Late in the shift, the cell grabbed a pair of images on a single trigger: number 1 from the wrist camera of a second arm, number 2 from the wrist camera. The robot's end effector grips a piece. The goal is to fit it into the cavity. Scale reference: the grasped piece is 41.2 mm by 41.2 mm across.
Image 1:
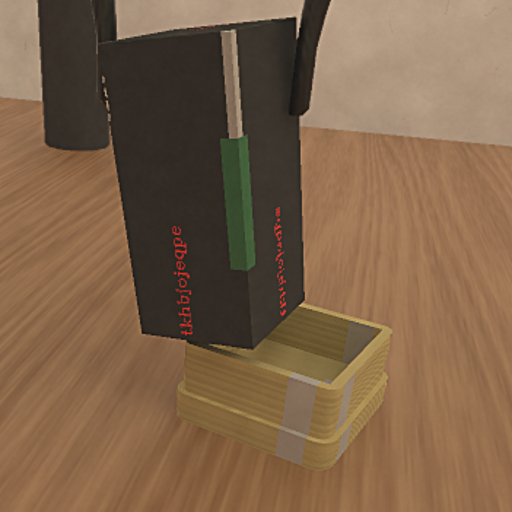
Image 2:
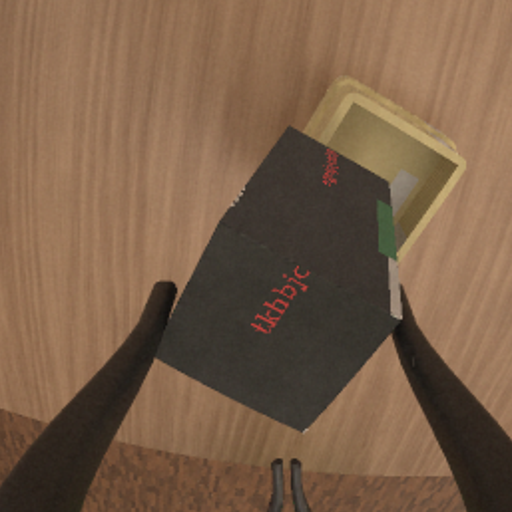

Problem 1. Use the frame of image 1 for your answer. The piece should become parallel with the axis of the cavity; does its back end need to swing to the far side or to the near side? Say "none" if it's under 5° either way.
none

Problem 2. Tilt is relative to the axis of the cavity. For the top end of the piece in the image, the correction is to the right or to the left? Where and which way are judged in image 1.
right

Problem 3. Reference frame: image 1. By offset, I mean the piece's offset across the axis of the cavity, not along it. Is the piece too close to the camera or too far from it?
Too close

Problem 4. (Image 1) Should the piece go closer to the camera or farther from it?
Farther

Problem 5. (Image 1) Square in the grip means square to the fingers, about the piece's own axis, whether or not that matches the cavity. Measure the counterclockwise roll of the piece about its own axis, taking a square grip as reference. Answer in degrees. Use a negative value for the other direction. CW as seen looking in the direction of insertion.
-28

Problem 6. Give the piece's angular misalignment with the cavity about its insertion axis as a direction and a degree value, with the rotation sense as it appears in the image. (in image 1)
anticlockwise 2 deg

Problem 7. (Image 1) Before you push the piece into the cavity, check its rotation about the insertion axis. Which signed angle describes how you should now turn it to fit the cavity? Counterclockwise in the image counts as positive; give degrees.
-2°
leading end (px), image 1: (224, 317)
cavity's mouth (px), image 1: (292, 334)
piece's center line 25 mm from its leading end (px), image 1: (218, 245)
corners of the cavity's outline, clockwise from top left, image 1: (195, 340), (261, 295), (382, 329), (330, 384)
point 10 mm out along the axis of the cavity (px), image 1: (295, 308)
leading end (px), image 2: (311, 199)
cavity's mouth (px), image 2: (373, 187)
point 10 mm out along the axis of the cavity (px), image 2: (378, 197)
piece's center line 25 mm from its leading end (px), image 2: (303, 227)
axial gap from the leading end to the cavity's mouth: 6.1 mm
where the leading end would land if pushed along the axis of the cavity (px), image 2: (311, 193)
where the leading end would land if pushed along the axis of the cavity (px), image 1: (223, 333)
